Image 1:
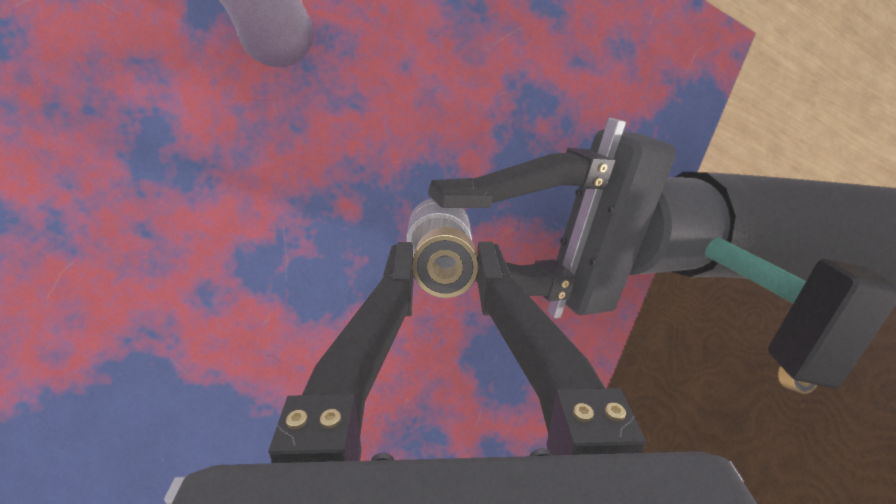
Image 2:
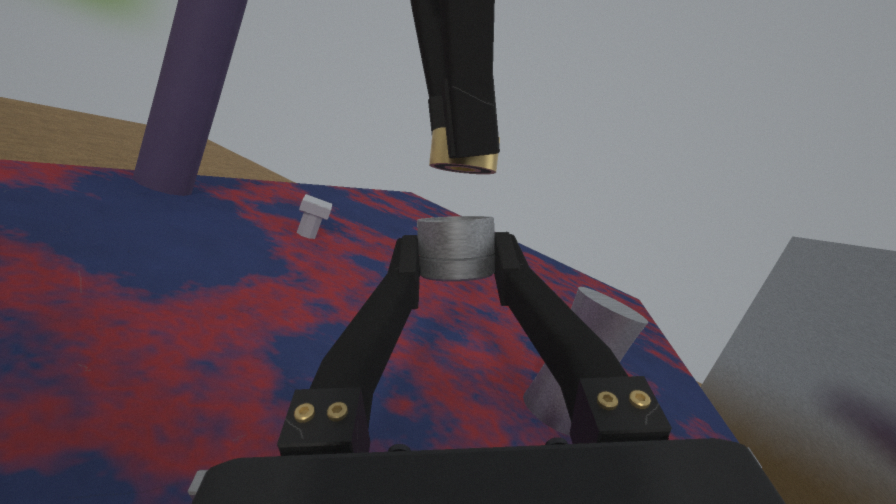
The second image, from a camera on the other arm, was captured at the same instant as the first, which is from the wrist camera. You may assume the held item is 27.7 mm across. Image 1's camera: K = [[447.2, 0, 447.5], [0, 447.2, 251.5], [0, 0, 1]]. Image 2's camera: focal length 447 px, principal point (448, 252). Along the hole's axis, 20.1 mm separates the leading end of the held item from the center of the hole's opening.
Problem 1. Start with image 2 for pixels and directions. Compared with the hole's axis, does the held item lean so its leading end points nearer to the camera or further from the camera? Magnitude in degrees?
4° nearer
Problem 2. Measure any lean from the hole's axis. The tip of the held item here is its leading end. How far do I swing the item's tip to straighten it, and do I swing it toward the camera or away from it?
4°, away from the camera
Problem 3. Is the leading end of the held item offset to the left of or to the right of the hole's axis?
right
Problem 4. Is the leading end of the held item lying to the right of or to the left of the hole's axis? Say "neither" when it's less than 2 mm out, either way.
right
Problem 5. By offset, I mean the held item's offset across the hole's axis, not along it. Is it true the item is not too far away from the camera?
Yes
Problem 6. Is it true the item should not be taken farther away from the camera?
No
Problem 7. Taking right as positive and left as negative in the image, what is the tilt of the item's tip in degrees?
-8°
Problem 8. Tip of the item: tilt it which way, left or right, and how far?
8° to the right
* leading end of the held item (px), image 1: (446, 257)
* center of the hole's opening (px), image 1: (439, 244)
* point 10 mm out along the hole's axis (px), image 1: (439, 253)
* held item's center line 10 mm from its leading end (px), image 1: (445, 264)
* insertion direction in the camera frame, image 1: [-0.02, -0.44, 0.90]
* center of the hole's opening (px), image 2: (455, 218)
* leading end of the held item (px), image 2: (462, 169)
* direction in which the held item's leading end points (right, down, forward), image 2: [-0.11, 0.99, 0.06]
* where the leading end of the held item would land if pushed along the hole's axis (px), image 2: (464, 218)
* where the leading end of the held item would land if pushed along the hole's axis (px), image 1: (445, 238)
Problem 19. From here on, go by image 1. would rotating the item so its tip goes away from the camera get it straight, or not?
no
